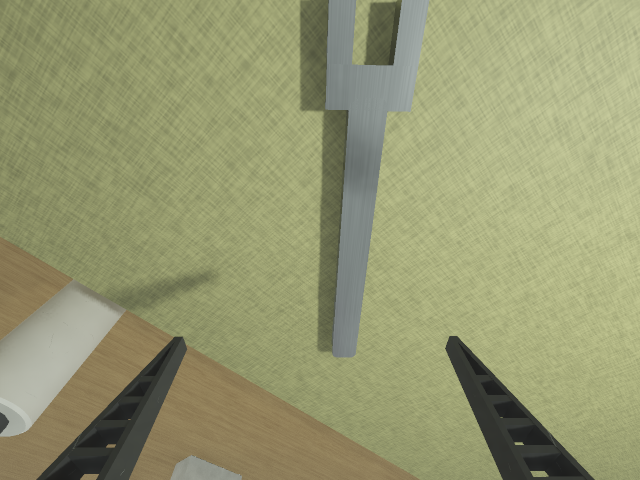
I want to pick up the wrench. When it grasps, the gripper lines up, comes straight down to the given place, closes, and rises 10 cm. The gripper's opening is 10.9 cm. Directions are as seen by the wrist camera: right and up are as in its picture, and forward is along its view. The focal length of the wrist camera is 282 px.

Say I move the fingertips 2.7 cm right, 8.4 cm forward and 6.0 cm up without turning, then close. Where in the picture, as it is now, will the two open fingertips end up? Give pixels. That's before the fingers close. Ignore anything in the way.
(279, 215) and (432, 216)

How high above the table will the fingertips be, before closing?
0.7 cm

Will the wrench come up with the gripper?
Yes
